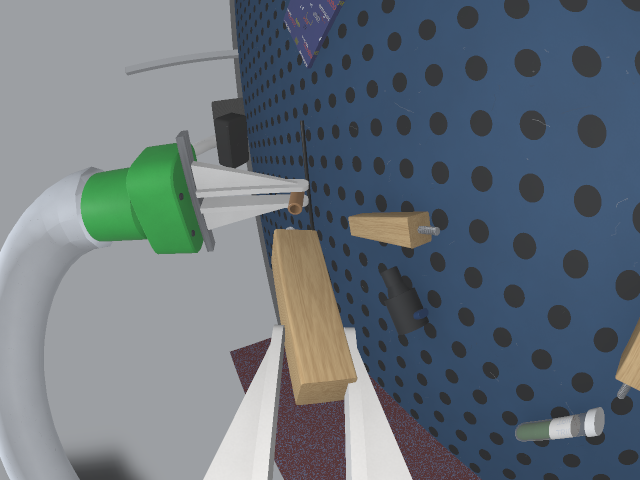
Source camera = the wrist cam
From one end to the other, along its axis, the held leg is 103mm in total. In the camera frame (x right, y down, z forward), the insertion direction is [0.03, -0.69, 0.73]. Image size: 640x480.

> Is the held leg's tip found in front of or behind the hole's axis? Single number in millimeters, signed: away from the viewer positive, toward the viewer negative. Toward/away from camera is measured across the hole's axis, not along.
-4.7

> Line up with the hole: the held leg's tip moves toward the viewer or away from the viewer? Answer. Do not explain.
Away

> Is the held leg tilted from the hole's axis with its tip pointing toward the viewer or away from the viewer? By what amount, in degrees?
Away, 10°

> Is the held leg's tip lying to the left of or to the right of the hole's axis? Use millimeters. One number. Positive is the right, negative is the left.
-0.7
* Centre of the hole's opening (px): (294, 209)
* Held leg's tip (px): (290, 230)
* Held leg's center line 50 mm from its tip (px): (302, 288)
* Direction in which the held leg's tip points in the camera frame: [-0.19, -0.57, 0.80]
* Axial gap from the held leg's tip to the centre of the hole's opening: 27.7 mm
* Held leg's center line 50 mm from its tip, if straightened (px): (279, 298)
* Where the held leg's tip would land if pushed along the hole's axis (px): (294, 203)
